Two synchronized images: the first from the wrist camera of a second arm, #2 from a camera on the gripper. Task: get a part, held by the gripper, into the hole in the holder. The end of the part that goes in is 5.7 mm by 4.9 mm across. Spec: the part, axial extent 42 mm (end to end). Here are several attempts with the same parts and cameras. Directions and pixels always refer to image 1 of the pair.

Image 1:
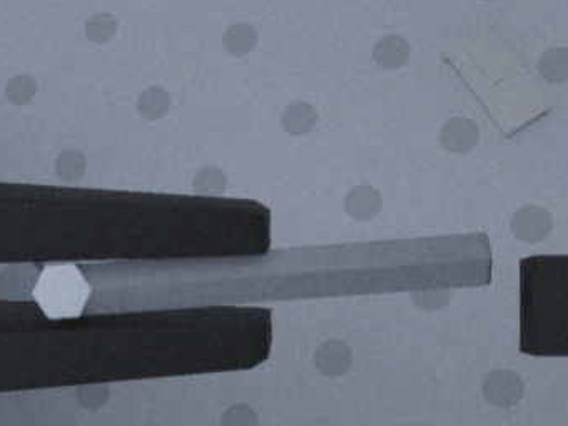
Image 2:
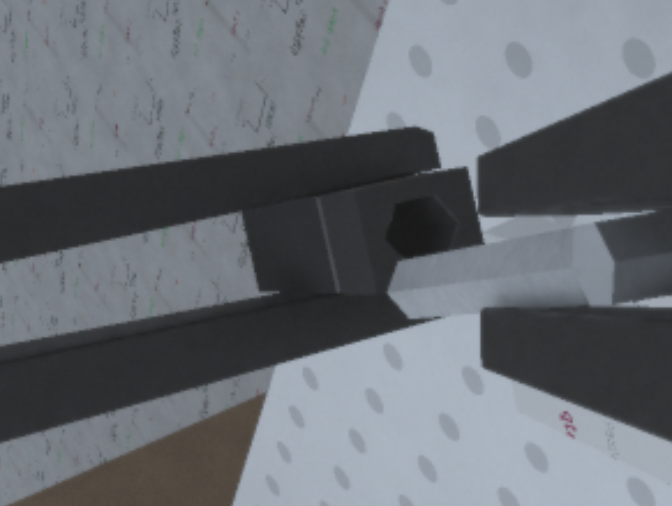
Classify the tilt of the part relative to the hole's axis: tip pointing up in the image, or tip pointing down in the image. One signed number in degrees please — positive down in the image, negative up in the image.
-4.1
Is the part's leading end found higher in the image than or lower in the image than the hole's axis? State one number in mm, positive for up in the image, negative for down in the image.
4.4
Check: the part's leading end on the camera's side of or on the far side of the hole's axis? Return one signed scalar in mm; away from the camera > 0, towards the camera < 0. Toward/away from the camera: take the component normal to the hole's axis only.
-3.0
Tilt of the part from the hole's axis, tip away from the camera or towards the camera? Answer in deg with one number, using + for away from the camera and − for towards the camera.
6.1
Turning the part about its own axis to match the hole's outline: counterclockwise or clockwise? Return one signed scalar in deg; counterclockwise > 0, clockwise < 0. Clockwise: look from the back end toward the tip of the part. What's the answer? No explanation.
2.7
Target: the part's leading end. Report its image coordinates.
(486, 258)
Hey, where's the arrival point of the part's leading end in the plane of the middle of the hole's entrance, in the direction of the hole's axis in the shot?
(532, 258)

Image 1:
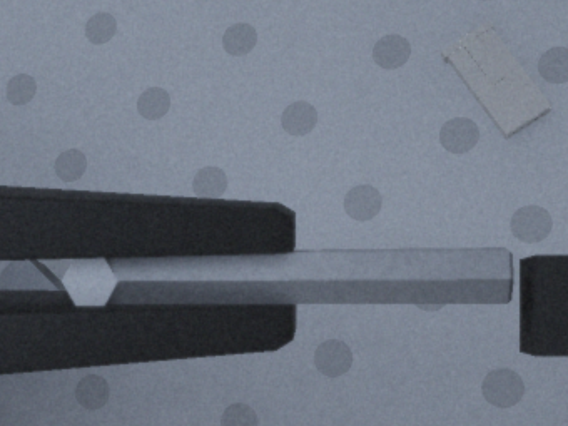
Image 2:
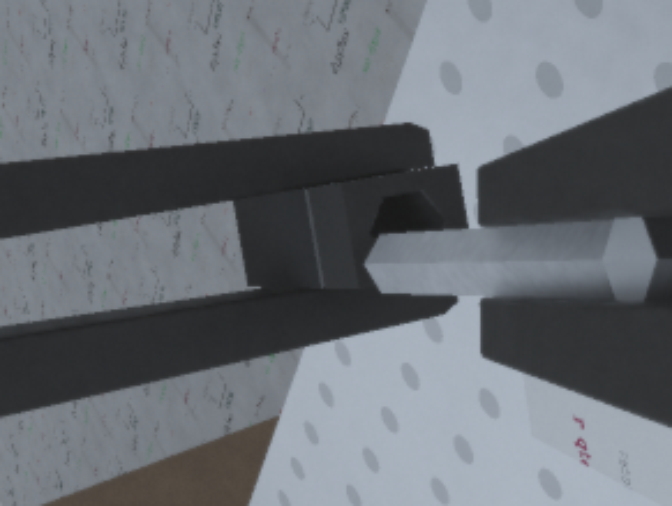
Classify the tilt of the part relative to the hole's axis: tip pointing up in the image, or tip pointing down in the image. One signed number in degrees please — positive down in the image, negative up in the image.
0.0
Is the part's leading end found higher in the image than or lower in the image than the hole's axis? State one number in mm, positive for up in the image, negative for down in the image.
2.9
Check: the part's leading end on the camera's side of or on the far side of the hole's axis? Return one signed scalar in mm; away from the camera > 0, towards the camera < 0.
-2.3
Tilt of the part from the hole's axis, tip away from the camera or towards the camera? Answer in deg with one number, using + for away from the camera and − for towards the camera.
0.0
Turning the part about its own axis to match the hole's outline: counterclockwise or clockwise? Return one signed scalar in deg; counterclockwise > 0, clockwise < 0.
8.6
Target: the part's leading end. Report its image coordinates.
(510, 275)
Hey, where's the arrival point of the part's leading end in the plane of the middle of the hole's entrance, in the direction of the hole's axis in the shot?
(531, 275)

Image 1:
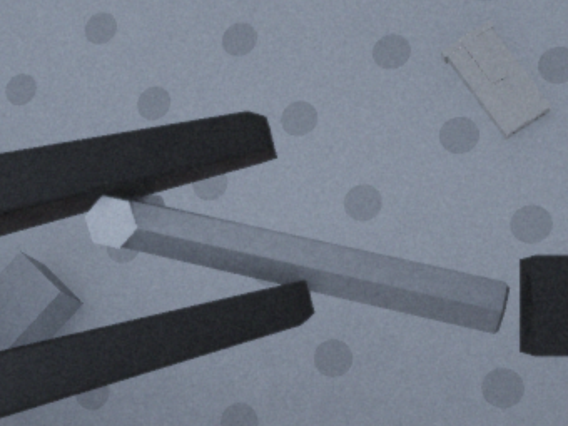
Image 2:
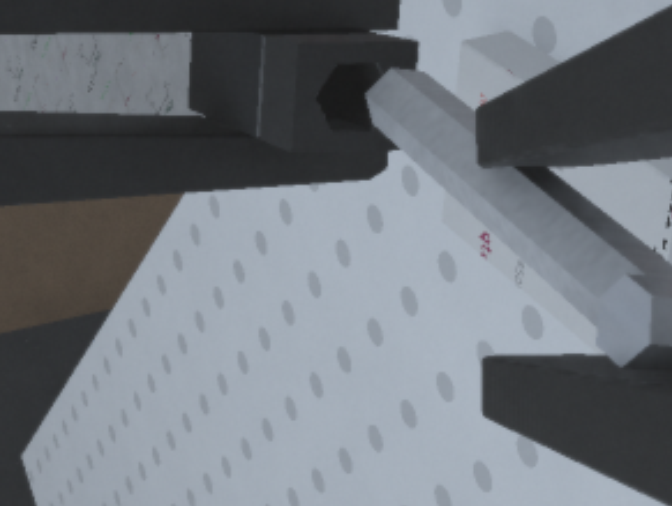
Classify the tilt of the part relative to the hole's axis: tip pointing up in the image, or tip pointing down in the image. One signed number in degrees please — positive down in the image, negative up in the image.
13.5
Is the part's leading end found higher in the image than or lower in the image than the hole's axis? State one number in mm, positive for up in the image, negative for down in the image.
-0.3
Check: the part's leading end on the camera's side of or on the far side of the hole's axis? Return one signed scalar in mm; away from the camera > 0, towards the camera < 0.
2.7
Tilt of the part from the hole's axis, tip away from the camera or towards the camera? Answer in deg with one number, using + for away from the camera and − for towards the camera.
-0.9
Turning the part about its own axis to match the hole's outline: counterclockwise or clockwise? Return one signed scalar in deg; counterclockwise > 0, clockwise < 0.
7.5
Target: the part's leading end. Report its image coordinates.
(503, 308)
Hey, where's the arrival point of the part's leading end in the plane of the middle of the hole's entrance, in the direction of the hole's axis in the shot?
(523, 308)
